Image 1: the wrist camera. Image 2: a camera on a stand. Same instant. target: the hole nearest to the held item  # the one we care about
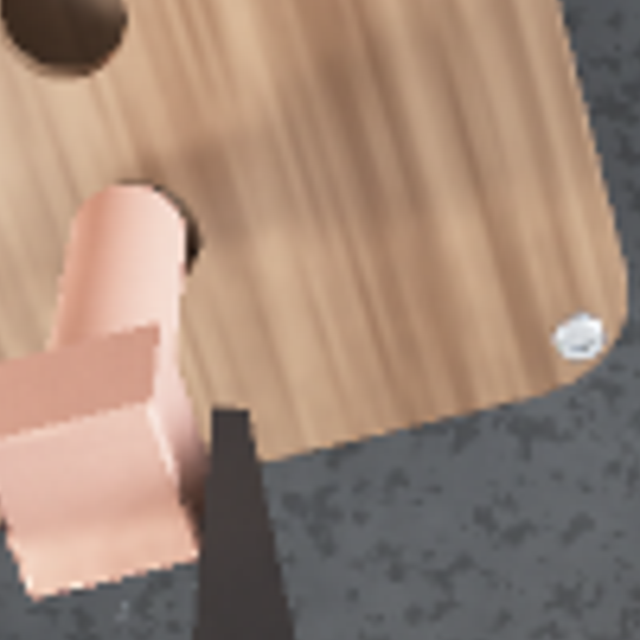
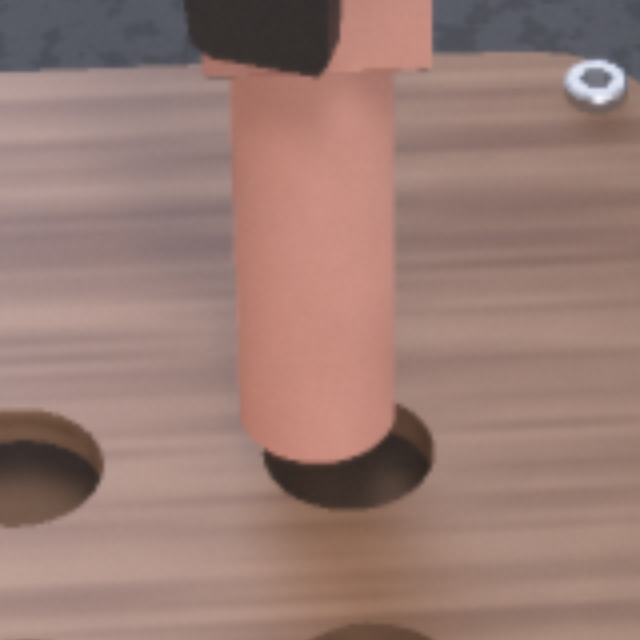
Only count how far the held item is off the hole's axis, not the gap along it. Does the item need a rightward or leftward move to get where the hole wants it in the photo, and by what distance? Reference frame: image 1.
Rightward, 1 mm

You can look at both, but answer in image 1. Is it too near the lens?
Yes

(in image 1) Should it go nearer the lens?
No
